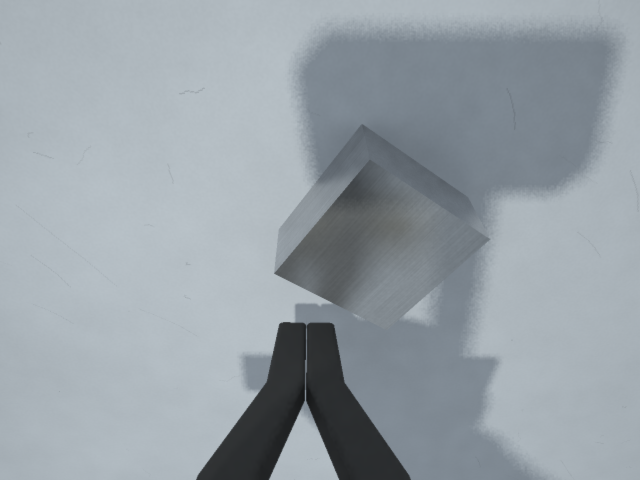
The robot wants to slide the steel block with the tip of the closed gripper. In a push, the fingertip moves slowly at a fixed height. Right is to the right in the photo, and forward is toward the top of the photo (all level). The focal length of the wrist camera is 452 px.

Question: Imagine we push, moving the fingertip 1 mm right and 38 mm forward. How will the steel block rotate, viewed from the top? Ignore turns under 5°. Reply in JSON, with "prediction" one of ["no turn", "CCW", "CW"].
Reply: {"prediction": "CW"}
